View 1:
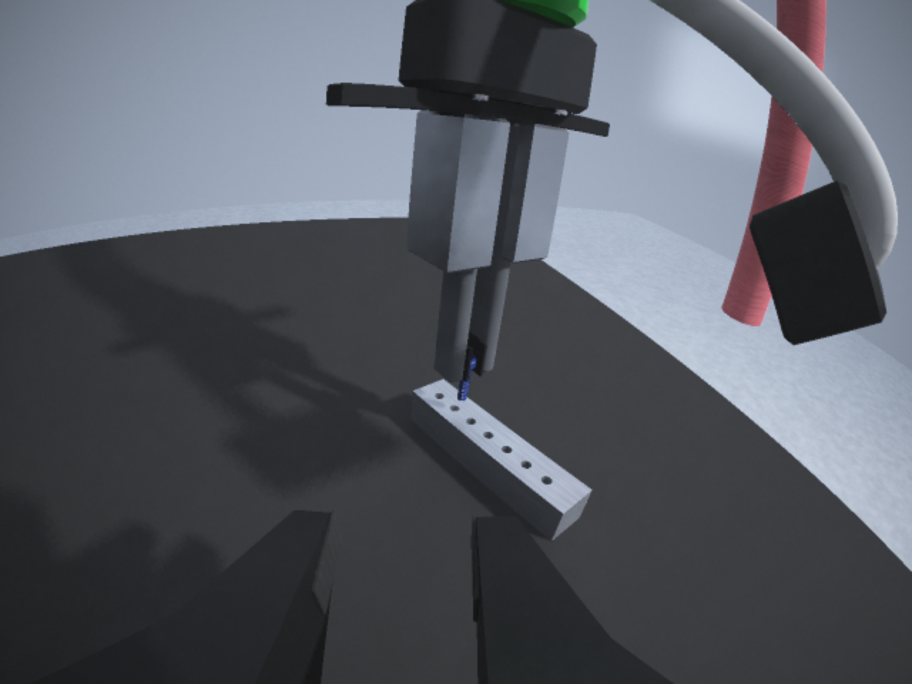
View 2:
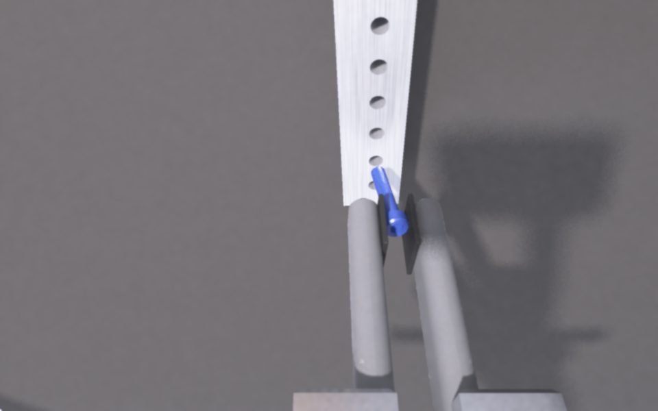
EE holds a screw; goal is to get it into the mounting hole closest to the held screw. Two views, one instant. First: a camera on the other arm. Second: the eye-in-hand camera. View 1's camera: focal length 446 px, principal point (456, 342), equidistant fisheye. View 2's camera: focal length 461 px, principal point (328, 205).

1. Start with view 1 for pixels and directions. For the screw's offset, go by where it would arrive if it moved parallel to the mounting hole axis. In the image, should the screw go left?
Yes

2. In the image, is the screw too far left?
No

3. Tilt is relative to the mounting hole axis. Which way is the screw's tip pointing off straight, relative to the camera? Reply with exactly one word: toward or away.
away

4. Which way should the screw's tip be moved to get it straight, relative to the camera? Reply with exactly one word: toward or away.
toward

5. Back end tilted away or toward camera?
toward

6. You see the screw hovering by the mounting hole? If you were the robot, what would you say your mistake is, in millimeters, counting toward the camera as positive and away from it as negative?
+2.2 mm
